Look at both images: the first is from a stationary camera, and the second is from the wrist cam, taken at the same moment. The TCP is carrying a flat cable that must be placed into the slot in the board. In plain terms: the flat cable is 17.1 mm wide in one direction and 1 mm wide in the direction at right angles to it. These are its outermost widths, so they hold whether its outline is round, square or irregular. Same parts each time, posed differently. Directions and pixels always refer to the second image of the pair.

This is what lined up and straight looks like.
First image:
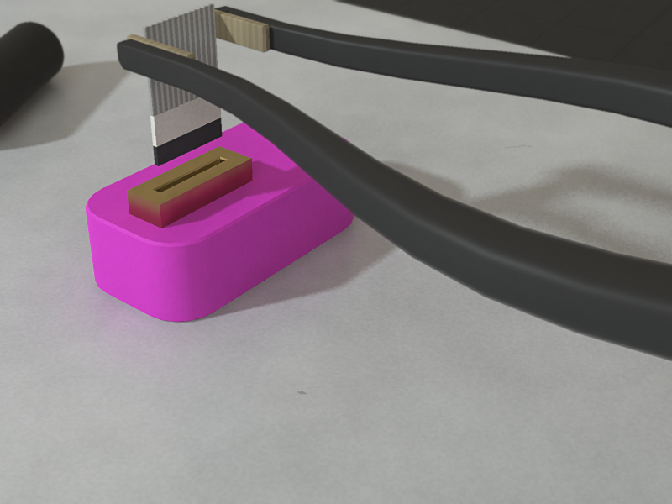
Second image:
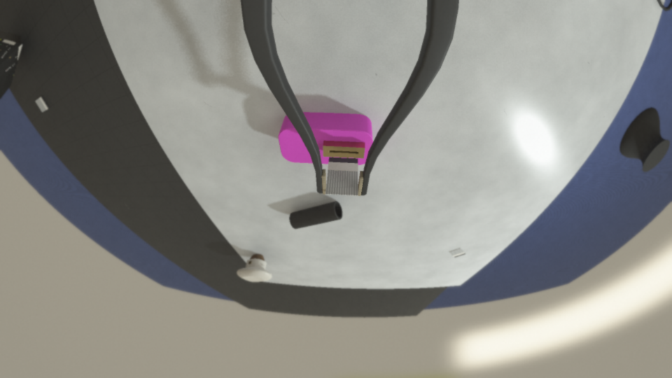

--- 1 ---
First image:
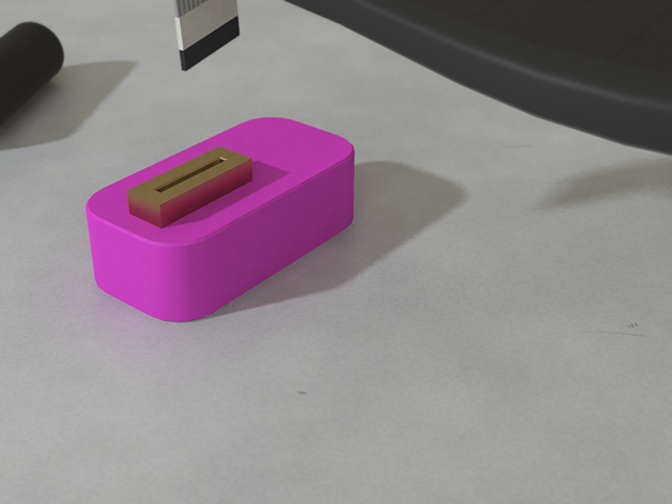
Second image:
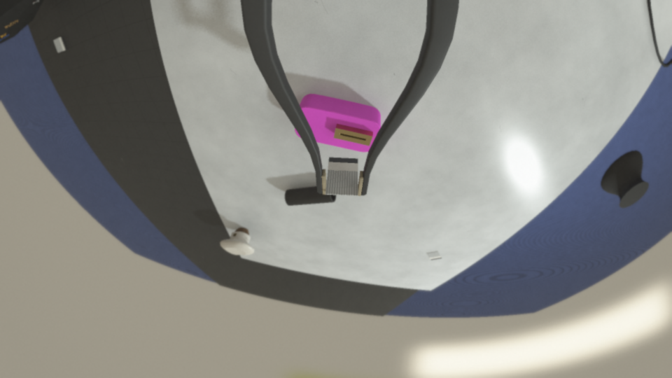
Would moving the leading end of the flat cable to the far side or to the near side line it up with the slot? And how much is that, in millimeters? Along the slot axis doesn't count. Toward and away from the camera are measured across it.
far side, 3.7 mm

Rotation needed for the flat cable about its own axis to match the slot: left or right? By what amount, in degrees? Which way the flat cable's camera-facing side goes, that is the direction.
right, 9 degrees

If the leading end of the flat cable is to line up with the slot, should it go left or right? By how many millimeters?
right, 3.8 mm
